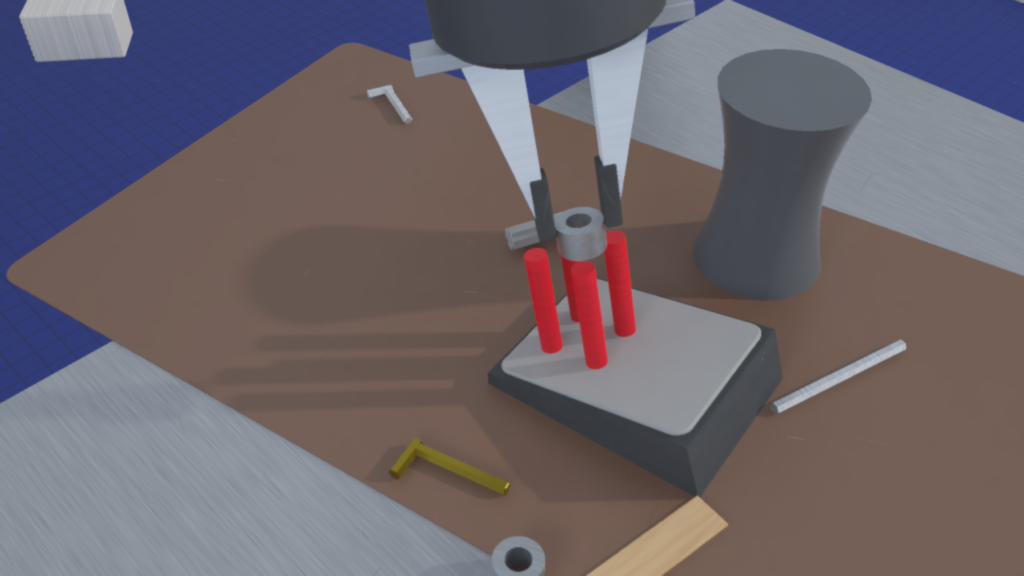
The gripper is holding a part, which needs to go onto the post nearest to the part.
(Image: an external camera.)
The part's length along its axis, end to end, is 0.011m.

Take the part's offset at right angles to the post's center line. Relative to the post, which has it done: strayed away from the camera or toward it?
away

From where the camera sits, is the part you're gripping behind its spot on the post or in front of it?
Behind

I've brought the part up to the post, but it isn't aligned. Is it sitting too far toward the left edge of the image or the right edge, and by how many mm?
The right edge, 1 mm

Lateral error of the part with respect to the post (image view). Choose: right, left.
Right
